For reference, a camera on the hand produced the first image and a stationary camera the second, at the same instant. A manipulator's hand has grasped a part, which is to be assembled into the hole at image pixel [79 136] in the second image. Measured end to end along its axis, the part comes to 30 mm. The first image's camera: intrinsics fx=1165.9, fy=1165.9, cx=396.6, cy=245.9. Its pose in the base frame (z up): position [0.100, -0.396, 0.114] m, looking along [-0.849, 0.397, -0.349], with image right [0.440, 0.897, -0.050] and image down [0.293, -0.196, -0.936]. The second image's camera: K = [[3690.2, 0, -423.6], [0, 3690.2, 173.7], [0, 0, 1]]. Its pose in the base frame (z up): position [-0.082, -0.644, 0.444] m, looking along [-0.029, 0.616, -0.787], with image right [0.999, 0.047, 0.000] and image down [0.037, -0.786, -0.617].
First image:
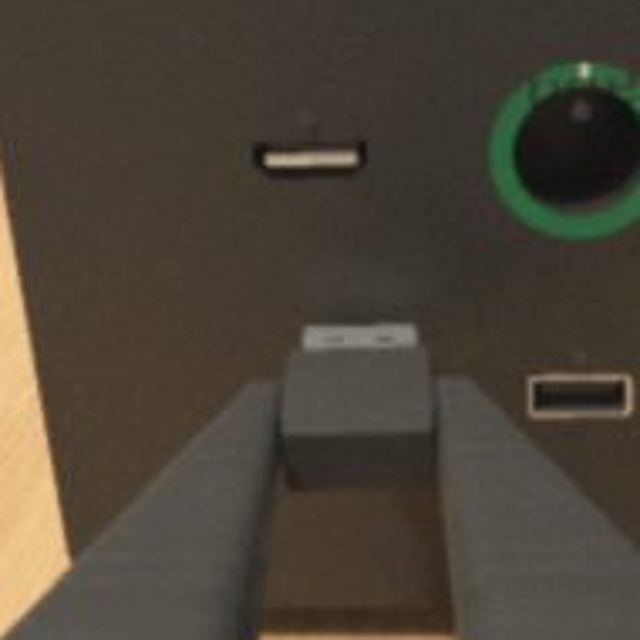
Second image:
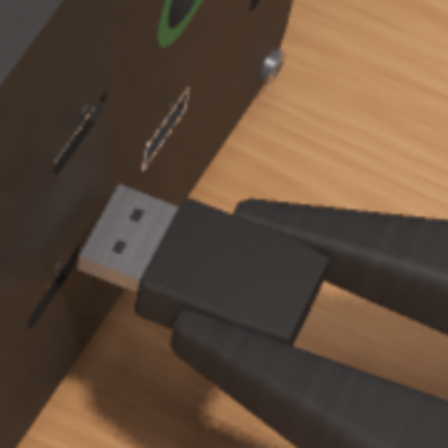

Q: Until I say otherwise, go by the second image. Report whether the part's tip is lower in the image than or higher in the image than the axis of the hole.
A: lower
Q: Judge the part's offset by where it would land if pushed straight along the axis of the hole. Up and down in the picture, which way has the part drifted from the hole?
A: Down
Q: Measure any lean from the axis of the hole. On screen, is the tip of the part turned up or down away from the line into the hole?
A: down
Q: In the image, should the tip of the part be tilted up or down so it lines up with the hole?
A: up
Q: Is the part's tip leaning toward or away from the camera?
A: It's leaning toward the camera.
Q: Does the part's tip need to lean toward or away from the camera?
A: It needs to lean away from the camera.
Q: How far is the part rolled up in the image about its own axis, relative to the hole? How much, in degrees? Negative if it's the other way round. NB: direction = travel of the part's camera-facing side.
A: 2
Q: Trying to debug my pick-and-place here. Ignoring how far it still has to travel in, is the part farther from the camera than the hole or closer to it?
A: Farther
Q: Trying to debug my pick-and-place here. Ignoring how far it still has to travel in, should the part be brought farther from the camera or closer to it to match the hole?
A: Closer
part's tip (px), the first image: (360, 341)
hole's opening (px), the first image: (310, 160)
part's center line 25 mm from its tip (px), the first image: (359, 439)
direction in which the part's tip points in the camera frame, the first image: [-0.03, -0.35, 0.94]
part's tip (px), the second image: (96, 229)
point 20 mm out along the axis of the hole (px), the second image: (219, 203)
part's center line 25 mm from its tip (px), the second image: (272, 299)
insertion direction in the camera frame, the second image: [-0.84, -0.43, 0.33]
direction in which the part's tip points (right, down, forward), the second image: [-0.89, -0.36, 0.28]
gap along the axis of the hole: 2.6 mm
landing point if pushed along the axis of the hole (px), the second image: (78, 221)
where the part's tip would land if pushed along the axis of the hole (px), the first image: (362, 332)
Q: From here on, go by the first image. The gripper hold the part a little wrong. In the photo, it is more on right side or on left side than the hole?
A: Right side
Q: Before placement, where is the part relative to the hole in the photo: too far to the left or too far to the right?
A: It's too far to the right.
